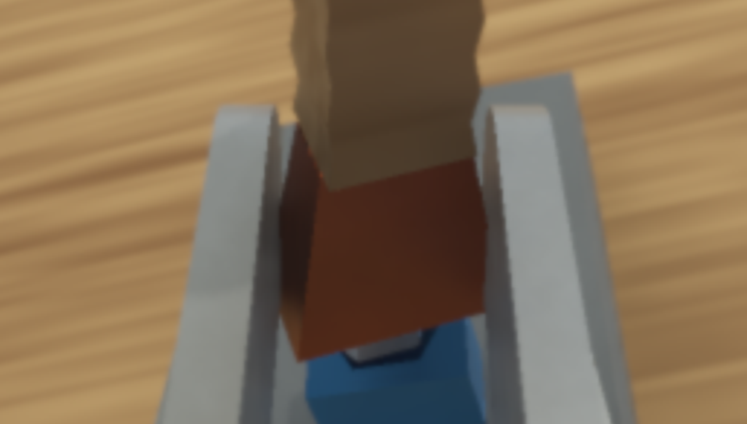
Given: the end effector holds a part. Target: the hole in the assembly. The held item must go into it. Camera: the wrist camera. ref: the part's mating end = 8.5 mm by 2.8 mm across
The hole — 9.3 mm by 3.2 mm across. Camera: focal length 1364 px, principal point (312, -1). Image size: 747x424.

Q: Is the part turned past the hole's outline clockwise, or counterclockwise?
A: counterclockwise
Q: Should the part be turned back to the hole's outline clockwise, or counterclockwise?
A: clockwise
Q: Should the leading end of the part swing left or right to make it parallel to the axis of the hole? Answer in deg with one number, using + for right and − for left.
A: 14
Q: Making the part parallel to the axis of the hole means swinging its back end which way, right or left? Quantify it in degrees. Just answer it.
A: Left, 14°
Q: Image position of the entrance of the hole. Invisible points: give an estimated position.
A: (385, 348)
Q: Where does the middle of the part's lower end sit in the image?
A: (382, 341)
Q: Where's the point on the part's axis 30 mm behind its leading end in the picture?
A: (383, 62)
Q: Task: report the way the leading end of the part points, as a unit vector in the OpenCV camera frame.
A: [0.03, 0.80, 0.60]
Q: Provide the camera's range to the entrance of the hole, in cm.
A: 11.8 cm
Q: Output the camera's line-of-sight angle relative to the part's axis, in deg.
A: 39°
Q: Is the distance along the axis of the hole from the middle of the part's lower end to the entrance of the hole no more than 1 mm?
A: Yes
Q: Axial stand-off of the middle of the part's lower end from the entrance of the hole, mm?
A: 1.0 mm
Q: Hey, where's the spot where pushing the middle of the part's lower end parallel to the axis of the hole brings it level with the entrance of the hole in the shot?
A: (385, 348)
